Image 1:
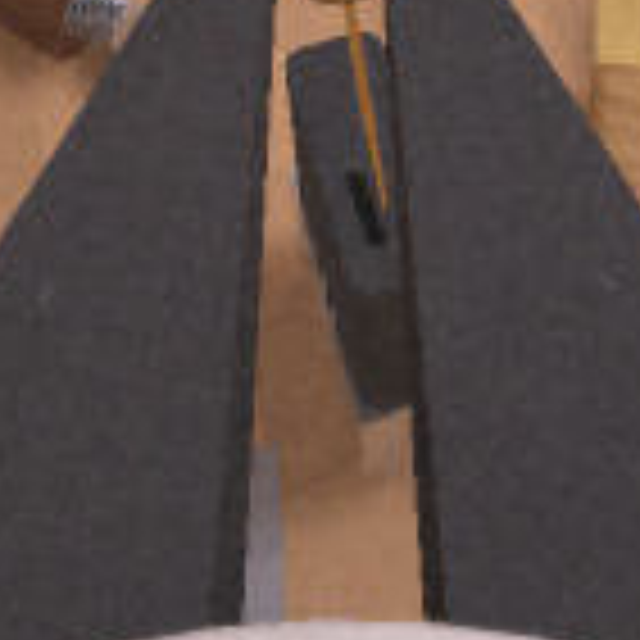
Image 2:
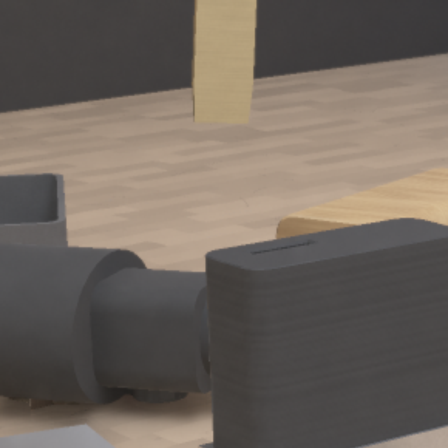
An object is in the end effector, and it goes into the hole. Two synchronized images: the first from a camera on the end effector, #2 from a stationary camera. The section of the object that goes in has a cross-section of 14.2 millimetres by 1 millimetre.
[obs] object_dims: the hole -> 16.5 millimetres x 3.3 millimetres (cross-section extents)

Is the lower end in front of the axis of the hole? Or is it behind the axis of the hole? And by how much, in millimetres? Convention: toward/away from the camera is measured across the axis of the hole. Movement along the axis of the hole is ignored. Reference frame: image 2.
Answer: In front, 7.0 mm

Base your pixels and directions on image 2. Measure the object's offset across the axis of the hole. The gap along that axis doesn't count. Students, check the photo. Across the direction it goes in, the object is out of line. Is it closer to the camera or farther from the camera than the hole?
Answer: Closer

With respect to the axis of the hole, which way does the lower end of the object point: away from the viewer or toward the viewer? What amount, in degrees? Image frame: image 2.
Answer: Toward, 6 degrees

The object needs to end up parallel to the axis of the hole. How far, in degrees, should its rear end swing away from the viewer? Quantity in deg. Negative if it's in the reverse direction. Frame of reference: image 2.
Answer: -6

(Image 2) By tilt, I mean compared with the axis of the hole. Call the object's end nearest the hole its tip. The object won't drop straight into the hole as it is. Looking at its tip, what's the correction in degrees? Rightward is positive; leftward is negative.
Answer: +4°

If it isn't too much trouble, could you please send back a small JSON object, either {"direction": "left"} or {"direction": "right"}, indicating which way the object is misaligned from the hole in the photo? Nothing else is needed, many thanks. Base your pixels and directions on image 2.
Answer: {"direction": "left"}

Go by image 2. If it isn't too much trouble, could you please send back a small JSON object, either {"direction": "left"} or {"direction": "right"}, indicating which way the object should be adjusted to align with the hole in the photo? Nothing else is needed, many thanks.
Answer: {"direction": "right"}

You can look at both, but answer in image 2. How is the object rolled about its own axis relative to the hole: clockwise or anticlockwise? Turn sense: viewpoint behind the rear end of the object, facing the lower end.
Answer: Clockwise
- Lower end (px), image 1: (377, 180)
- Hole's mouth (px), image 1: (364, 205)
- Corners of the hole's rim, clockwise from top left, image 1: (345, 172), (360, 168), (385, 240), (369, 245)
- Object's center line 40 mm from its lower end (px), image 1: (349, 10)
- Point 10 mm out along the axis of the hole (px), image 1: (362, 175)
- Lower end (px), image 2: (221, 122)
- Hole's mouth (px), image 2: (281, 246)
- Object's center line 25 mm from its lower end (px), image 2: (225, 4)
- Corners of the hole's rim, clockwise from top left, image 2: (246, 250), (307, 240), (315, 242), (254, 253)
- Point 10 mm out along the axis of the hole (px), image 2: (279, 202)
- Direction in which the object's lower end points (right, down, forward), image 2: [-0.06, 0.98, 0.20]
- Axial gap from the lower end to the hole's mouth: 29.1 mm
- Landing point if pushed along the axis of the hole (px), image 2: (226, 255)
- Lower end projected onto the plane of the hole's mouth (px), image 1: (382, 272)
